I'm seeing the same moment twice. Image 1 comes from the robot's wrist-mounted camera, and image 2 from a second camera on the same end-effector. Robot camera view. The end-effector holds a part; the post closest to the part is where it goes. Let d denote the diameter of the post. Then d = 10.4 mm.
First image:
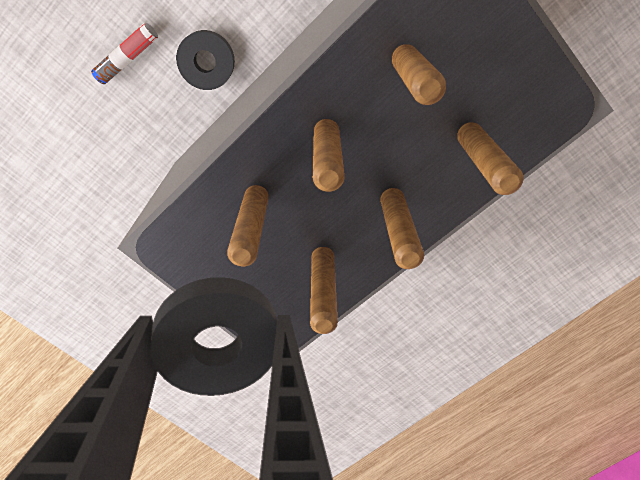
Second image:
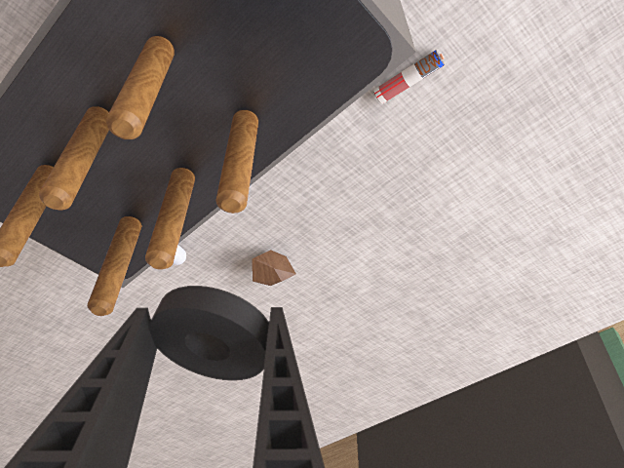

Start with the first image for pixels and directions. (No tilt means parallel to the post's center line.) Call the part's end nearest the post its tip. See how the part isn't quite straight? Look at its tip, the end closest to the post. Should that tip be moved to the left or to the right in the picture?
Right
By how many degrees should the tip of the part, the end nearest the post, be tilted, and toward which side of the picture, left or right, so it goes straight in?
11° to the right
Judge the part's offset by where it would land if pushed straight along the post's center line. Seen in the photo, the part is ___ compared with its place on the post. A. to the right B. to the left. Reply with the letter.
B
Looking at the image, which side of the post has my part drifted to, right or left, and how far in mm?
Left, 1.9 mm
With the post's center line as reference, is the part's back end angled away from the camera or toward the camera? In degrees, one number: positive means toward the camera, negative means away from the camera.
4
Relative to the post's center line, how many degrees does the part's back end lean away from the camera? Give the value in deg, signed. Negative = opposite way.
-4
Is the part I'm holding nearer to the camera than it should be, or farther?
It's nearer than it should be.
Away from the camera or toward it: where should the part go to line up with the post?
Away from it
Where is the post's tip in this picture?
(241, 256)
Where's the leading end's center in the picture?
(215, 329)
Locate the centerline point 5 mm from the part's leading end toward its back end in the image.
(216, 340)
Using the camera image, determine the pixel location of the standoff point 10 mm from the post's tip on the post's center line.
(237, 271)
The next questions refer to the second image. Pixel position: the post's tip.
(230, 205)
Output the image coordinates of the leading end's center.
(216, 324)
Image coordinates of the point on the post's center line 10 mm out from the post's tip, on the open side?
(227, 226)
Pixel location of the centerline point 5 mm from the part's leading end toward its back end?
(210, 338)
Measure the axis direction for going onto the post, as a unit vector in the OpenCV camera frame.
[0.00, -0.69, 0.72]
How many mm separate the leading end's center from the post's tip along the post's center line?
45.5 mm
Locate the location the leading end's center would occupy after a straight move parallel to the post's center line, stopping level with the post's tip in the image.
(234, 213)
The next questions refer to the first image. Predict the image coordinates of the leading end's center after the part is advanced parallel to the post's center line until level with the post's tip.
(238, 247)
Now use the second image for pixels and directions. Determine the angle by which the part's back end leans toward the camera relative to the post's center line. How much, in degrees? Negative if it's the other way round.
-3
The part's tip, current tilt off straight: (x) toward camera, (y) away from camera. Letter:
x
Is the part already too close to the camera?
No
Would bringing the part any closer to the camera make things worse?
No
